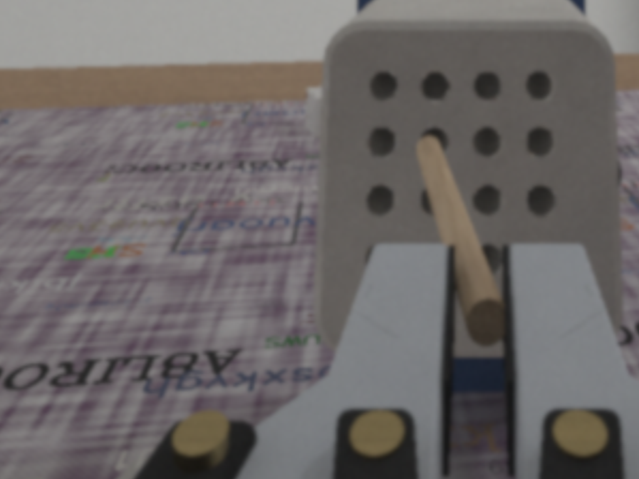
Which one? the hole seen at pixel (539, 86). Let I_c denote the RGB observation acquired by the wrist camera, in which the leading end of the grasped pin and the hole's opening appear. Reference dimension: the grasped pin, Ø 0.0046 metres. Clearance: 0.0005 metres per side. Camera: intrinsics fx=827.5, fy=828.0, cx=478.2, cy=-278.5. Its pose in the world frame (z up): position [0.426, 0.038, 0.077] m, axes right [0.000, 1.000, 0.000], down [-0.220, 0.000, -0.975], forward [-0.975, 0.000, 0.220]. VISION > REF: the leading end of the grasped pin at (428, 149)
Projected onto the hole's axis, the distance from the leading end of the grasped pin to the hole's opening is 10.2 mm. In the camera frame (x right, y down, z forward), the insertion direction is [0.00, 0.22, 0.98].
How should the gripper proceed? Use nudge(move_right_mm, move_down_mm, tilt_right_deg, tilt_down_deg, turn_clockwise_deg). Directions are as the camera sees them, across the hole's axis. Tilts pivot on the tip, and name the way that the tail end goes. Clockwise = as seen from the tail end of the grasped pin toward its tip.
nudge(22.1, -9.2, -9, 1, 0)
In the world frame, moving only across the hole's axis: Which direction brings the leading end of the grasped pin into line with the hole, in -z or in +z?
+z
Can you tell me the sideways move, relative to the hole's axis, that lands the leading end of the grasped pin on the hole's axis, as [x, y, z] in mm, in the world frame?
[0.0, 22.1, 9.2]
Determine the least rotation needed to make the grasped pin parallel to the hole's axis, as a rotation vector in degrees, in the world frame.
[0, 1, -9]
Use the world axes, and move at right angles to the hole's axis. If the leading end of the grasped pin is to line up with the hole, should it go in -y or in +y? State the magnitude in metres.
+y, 0.0221 m
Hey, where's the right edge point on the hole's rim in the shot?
(552, 86)
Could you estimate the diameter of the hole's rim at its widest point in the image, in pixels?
29 px
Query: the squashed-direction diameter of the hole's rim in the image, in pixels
27 px
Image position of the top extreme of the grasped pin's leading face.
(428, 135)
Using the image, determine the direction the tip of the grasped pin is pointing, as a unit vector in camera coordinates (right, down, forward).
[-0.15, 0.23, 0.96]
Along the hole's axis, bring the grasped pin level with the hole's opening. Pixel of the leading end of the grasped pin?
(431, 134)
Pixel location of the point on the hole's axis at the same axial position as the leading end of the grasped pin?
(543, 97)
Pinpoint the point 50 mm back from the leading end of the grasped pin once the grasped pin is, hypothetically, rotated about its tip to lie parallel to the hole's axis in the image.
(405, 256)
